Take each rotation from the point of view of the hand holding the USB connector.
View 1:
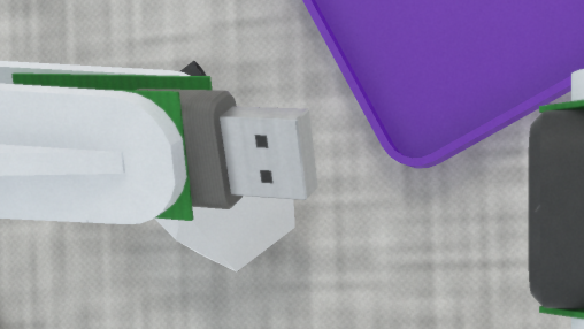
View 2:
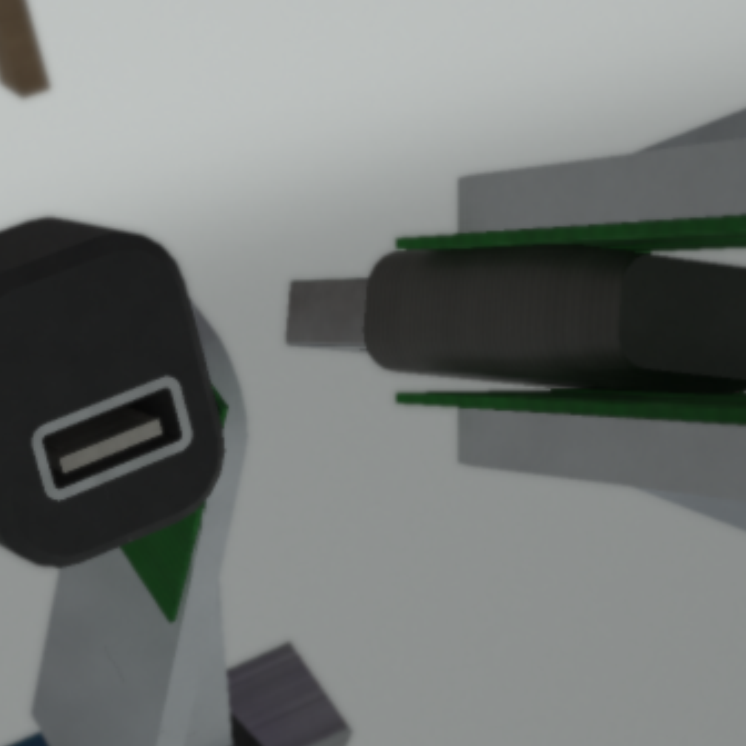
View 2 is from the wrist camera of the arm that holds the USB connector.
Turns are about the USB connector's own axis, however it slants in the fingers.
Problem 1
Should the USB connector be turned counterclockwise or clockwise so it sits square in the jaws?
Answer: counterclockwise
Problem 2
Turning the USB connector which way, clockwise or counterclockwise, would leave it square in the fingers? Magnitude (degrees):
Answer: 6 deg counterclockwise
